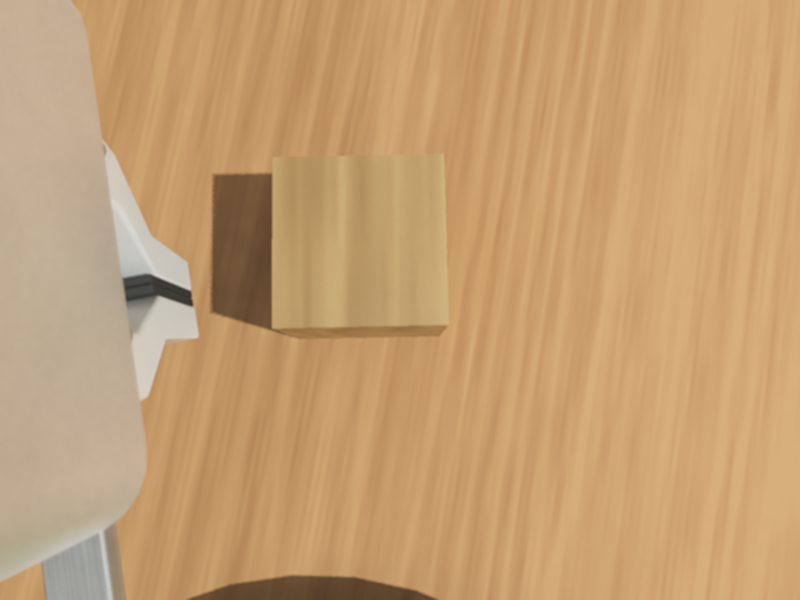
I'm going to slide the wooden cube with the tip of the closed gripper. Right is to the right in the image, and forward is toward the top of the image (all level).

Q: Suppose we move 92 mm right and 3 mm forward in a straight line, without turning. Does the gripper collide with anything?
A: Yes
